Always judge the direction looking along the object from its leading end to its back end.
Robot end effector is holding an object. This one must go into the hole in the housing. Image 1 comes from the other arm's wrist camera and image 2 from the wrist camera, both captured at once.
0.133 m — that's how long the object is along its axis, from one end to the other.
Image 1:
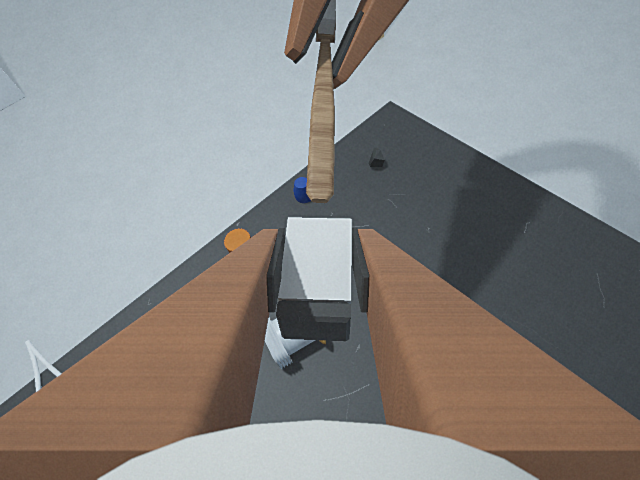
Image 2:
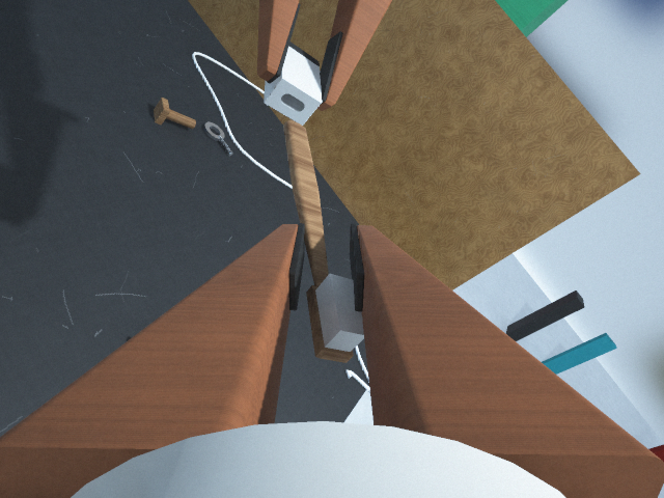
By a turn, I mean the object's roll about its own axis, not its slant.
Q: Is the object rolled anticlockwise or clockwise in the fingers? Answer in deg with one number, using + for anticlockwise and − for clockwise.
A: 30
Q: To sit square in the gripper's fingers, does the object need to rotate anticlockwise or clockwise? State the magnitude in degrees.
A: clockwise, 30°
